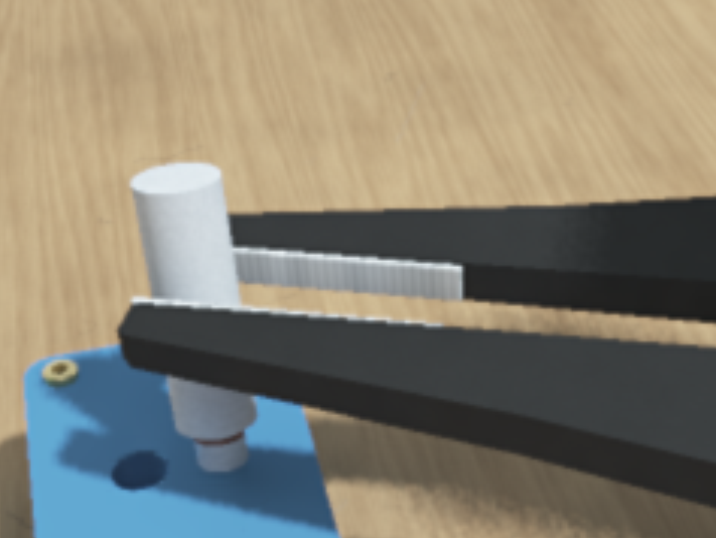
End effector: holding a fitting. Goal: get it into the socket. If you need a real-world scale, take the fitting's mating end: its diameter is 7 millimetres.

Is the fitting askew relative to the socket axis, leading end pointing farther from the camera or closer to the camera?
Closer
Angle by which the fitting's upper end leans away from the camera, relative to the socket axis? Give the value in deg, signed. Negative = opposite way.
12
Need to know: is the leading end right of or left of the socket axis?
Right
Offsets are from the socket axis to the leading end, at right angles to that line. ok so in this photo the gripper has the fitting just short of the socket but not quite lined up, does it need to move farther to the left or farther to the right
farther to the left
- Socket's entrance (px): [139, 470]
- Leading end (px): [223, 459]
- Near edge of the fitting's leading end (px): [226, 471]
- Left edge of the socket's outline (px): [110, 475]
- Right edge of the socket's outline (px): [167, 464]
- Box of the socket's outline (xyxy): [110, 451, 167, 489]
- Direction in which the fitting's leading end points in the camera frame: [0.05, 0.87, 0.49]
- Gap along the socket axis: 0.8 mm
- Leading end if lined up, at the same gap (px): [138, 465]
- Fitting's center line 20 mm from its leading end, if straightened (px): [203, 345]
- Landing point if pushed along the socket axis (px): [224, 464]
